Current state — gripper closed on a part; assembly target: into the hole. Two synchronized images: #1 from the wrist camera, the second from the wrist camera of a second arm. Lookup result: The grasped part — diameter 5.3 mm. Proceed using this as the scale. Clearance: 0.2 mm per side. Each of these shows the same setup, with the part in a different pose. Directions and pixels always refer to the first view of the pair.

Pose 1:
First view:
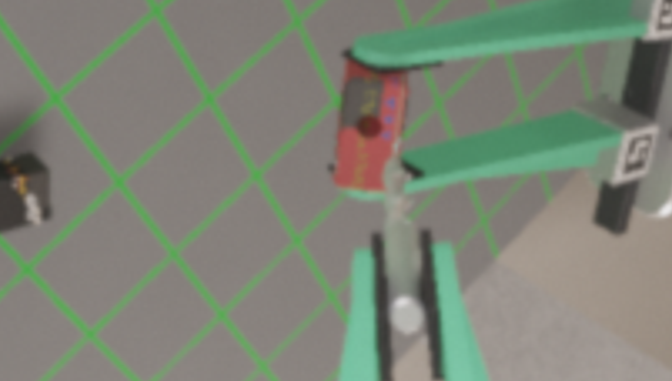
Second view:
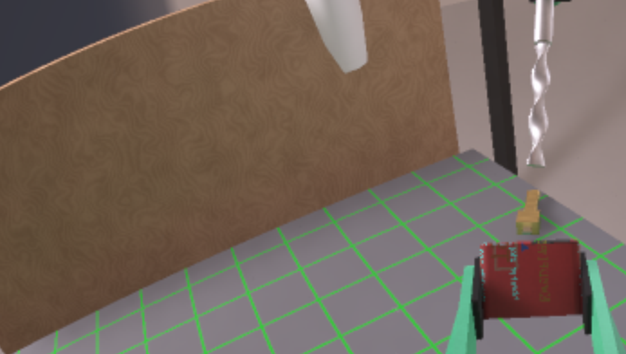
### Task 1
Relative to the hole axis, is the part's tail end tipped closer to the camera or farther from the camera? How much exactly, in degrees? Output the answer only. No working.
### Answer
Closer, 6°

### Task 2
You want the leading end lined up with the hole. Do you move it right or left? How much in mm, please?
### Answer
Left, 5.2 mm

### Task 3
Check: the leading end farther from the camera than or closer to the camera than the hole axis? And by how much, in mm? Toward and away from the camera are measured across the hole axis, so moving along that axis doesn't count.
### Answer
Farther, 0.7 mm

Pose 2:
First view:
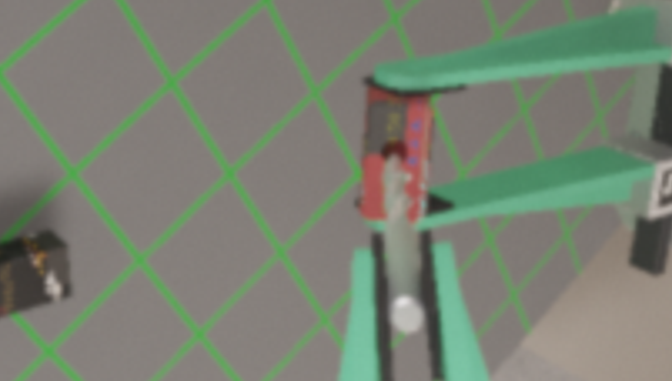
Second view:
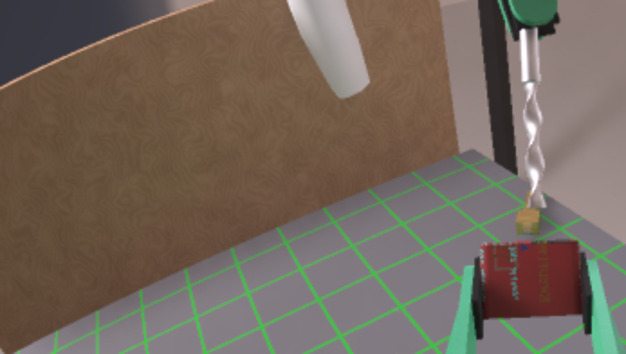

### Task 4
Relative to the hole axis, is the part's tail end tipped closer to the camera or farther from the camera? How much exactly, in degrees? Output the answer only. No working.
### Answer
0°

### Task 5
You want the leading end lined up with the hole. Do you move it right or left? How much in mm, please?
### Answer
0.0 mm

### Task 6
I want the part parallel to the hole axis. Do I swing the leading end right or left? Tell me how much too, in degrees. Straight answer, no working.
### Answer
0°

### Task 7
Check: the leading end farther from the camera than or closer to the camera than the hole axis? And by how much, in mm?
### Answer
0.0 mm

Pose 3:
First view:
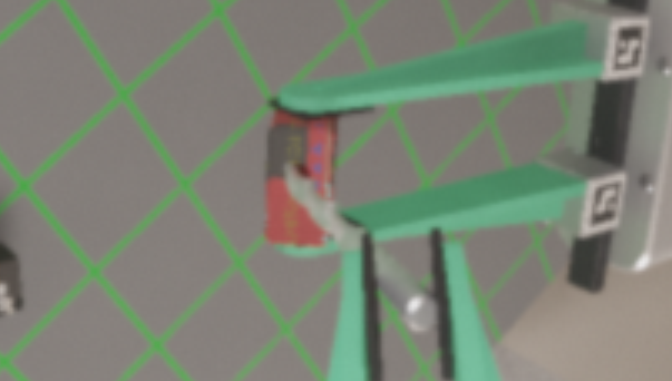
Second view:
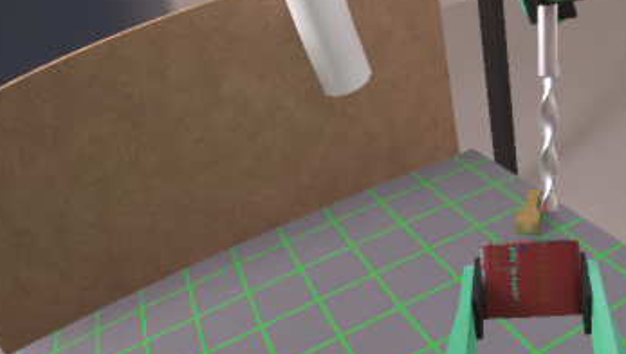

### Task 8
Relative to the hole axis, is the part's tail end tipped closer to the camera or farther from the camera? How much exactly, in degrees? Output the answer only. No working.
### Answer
Closer, 5°

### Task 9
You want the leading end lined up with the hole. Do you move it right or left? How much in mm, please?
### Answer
Right, 1.1 mm

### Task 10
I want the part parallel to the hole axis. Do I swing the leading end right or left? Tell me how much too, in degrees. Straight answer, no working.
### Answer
Right, 20°

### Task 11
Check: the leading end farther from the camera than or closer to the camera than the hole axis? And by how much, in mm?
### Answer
Closer, 3.1 mm

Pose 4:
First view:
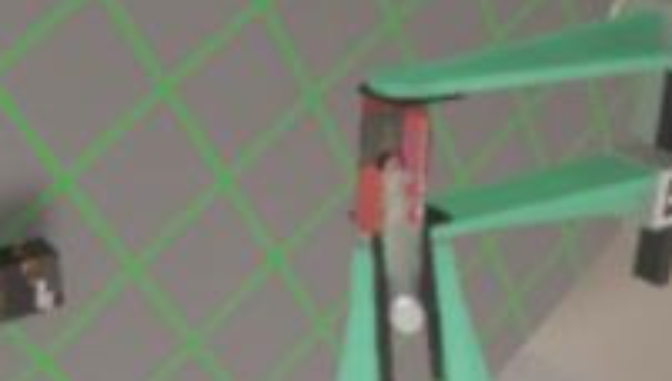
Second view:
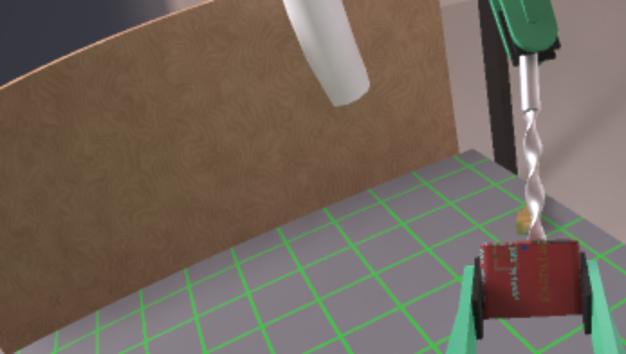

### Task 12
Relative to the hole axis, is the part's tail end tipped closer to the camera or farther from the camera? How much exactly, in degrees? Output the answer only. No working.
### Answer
0°

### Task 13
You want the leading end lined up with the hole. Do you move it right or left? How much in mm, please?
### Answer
Left, 1.0 mm

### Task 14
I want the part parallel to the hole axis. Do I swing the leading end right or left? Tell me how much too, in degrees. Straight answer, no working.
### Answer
0°

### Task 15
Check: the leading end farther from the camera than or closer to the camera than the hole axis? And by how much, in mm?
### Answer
Farther, 0.6 mm
